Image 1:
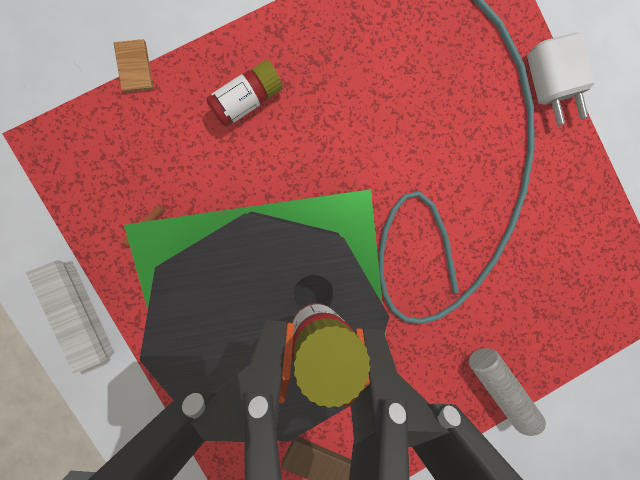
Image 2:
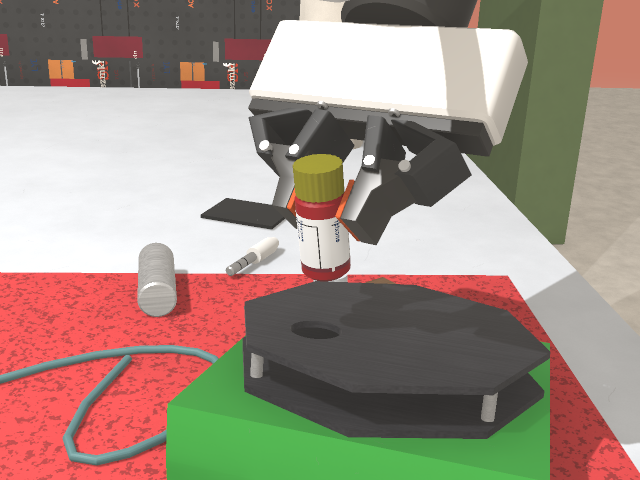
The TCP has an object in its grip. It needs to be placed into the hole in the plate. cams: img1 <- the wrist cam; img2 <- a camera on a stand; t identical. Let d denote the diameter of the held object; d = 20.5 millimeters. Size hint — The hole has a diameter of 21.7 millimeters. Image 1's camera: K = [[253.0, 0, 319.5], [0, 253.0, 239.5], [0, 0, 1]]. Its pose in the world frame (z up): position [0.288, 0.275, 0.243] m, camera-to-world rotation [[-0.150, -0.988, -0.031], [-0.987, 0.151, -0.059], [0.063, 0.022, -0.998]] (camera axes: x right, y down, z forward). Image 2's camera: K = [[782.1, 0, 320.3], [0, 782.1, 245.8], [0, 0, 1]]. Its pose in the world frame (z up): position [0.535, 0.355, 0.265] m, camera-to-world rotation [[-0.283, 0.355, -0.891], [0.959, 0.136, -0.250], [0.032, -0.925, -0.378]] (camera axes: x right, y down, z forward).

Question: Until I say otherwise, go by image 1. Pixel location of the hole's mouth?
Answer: [313, 294]
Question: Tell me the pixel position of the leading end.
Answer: [315, 326]
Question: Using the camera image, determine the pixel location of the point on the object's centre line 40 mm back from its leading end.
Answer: [327, 355]
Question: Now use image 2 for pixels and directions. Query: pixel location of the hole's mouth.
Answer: [315, 329]
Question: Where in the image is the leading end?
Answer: [326, 271]
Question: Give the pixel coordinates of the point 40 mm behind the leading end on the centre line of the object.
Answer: [319, 183]
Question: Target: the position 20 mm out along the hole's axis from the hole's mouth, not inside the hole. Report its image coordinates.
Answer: [319, 284]
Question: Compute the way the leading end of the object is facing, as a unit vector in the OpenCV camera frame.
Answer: [0.08, 0.87, 0.48]
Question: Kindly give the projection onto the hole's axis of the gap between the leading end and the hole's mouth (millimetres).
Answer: 24.6 mm
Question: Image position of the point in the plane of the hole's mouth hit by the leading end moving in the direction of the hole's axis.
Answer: [322, 326]
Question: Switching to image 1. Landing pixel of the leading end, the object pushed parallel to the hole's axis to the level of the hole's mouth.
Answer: [312, 303]
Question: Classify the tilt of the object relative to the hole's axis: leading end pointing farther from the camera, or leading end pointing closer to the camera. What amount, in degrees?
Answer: farther, 16.7 degrees
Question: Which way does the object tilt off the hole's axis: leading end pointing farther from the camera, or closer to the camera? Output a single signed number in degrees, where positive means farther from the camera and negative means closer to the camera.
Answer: 16.7
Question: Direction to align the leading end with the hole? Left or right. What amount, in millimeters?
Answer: right, 1.3 mm
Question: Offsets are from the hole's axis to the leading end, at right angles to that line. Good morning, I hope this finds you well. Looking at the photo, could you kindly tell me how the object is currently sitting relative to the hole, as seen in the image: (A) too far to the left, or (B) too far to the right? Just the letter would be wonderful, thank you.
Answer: A
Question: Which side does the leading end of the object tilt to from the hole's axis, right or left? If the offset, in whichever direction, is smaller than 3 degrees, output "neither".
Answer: left
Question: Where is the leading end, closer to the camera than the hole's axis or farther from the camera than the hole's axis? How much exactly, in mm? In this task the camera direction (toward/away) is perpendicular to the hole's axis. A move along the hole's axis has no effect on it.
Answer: farther, 4.7 mm
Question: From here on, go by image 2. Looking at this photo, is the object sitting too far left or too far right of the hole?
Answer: It's sitting too far right.
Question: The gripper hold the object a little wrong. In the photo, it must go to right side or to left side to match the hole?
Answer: Left side
